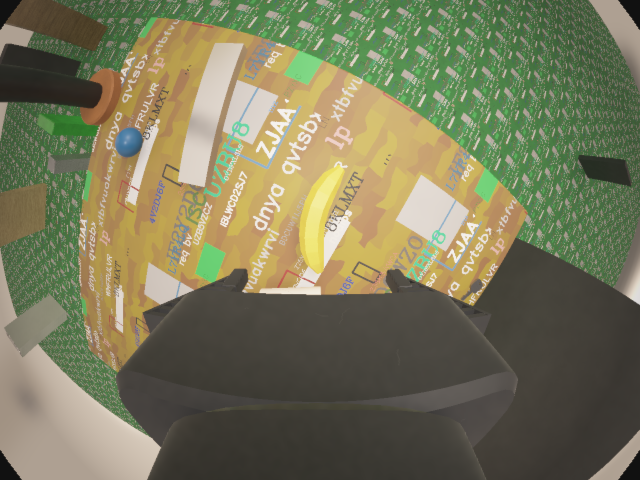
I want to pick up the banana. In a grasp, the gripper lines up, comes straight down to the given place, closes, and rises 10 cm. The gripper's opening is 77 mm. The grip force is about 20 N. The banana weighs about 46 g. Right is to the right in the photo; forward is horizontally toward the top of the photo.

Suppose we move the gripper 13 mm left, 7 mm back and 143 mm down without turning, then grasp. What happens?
It's held firmly, and lifts cleanly.

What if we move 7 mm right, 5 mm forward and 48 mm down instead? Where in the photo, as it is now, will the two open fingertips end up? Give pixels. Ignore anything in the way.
[274, 241] and [378, 241]

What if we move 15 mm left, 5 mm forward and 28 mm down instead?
[237, 249] and [352, 250]

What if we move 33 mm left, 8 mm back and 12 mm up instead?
[190, 294] and [328, 301]

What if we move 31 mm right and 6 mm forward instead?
[303, 265] and [436, 264]
